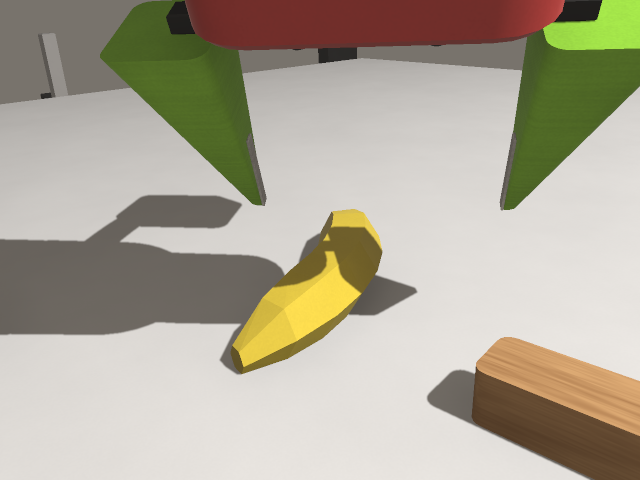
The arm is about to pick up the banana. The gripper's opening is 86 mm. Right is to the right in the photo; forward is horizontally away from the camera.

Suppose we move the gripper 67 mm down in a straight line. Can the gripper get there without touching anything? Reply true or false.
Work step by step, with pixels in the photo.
Path of the gripper's tip: [379, 204] to [378, 355]
Height above the table: 46 mm to -21 mm
After 46 mm, a finger hits the table at [492, 320].
Answer: false
